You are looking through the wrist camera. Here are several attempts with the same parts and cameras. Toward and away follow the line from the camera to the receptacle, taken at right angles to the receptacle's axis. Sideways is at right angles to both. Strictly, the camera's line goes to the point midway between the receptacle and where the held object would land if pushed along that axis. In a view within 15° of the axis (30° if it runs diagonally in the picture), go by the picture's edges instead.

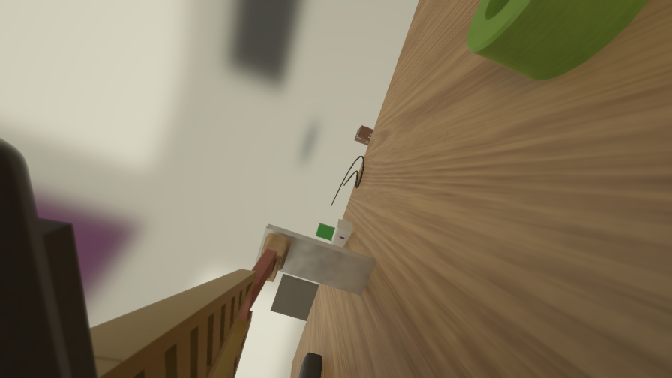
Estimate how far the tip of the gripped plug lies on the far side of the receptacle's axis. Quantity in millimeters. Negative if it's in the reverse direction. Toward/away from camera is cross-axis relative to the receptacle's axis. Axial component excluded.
-6
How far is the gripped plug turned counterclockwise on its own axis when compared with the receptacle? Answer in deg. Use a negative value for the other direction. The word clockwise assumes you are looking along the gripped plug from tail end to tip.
2
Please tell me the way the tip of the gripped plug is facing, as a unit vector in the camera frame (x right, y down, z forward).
[0.07, -0.27, 0.96]

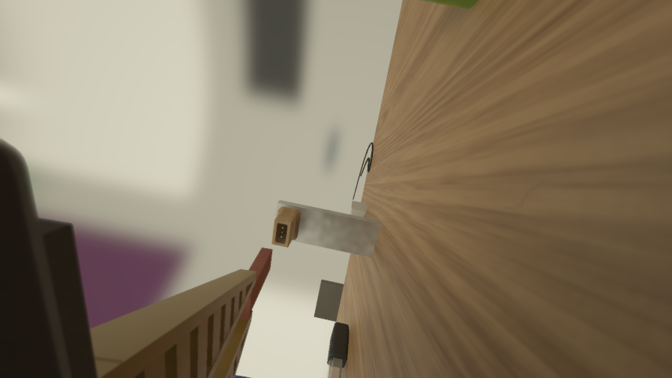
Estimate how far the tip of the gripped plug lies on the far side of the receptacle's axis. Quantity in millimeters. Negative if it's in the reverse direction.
3
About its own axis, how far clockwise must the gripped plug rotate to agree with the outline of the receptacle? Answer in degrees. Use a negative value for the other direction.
0
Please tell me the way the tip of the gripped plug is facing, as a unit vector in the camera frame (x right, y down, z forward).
[0.00, -0.29, 0.96]

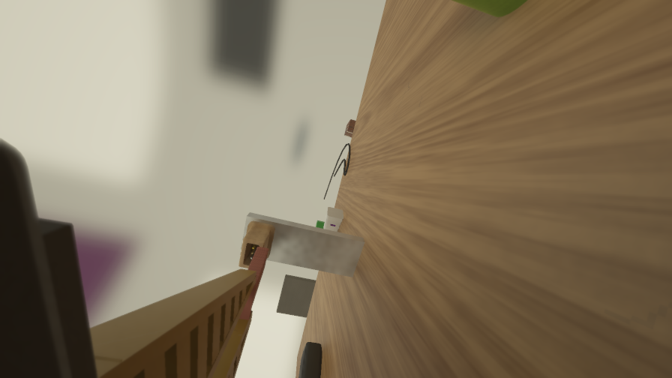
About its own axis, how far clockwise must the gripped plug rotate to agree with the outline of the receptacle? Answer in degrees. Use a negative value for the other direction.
0
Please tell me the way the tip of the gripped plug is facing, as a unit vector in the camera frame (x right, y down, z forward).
[-0.09, -0.31, 0.95]

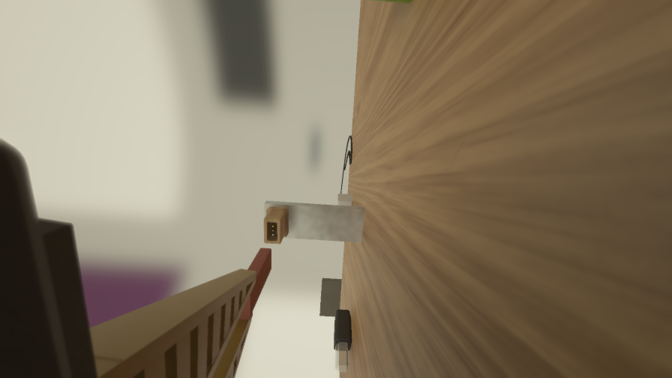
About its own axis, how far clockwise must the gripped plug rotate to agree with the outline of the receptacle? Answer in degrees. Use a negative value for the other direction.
0
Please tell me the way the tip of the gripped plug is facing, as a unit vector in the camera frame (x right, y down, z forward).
[0.00, -0.29, 0.96]

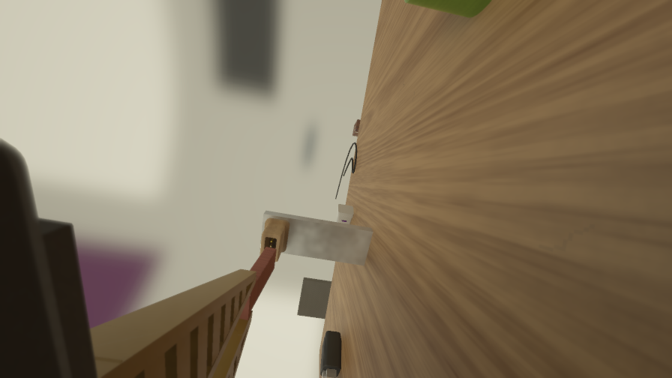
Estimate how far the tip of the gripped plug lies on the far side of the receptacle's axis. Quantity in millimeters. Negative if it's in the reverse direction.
-3
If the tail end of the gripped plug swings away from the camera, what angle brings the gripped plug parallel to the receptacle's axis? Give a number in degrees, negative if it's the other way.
-3
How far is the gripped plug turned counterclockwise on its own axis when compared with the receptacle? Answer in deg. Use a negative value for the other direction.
0
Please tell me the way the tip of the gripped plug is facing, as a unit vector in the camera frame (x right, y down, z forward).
[0.09, -0.30, 0.95]

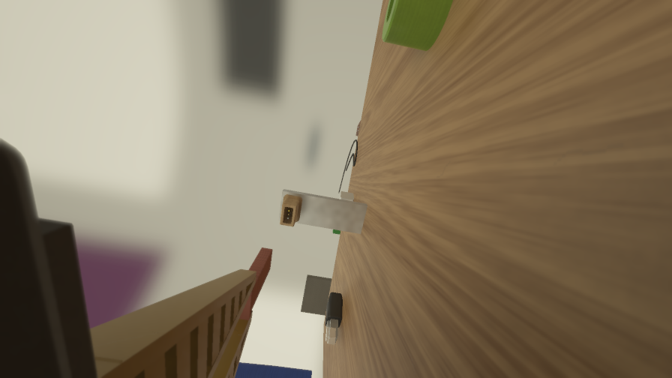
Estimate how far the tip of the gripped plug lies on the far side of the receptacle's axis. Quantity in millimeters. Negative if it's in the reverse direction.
0
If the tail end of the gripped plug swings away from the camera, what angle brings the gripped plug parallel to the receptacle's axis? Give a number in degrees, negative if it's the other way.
0
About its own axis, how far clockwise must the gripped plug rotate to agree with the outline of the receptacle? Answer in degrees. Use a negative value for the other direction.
0
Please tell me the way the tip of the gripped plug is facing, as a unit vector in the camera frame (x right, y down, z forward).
[0.00, -0.29, 0.96]

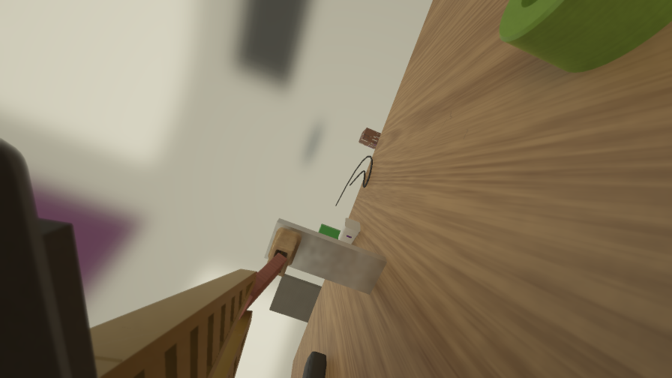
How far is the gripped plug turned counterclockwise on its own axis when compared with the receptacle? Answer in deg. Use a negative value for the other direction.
-9
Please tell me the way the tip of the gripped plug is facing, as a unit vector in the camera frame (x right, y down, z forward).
[0.24, -0.18, 0.95]

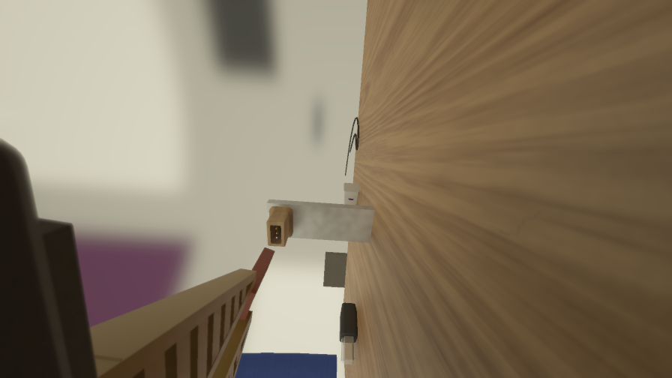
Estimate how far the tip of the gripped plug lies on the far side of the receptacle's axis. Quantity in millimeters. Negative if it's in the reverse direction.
0
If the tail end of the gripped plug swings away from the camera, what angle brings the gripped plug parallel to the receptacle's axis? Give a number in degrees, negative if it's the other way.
6
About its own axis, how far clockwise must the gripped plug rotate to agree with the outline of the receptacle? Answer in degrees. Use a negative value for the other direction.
-20
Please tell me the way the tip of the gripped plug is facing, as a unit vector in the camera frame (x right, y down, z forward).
[0.00, -0.29, 0.96]
